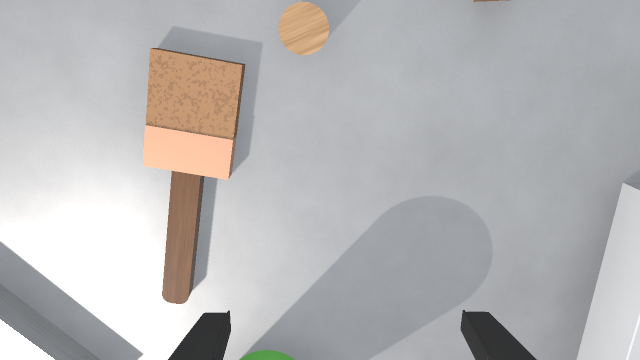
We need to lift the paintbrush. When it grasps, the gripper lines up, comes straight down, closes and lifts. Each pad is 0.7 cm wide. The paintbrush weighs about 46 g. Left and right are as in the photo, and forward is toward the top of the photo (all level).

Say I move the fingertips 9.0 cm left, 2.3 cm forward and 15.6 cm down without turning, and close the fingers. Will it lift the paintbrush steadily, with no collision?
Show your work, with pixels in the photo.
Open fingertips: [130, 137] and [242, 137]
Their height above the table: 0.5 cm
Way in: clear.
The fingers overlap it by 0.8 cm from their tips.
Width at the pads: 5.4 cm
Once gripped, the pads press on it about 10° from head-on.
Weight: about 46 g
Center of mass: [189, 161], 1.8 cm horizontally from the middle of where it's gripped
The pads can hold that.
Answer: Yes
